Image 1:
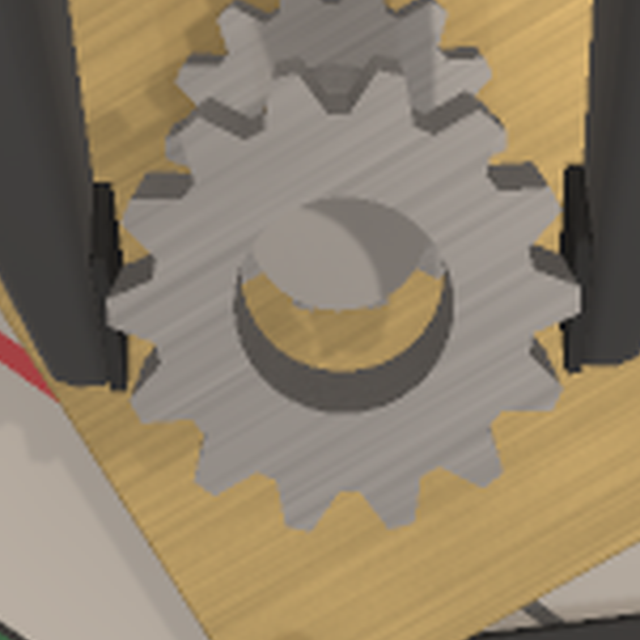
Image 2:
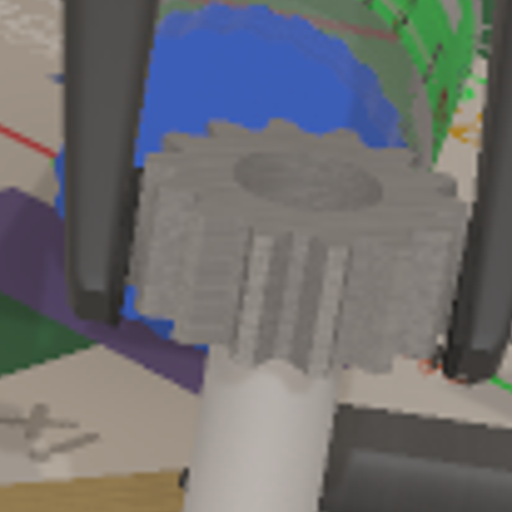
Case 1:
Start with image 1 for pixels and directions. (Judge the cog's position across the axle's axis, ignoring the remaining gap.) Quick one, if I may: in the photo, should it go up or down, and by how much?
Up, 3.5 mm

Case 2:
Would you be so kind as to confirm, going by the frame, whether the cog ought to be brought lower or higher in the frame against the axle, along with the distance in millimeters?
Higher, 3.5 mm

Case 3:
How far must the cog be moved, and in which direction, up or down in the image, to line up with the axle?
3.5 mm up
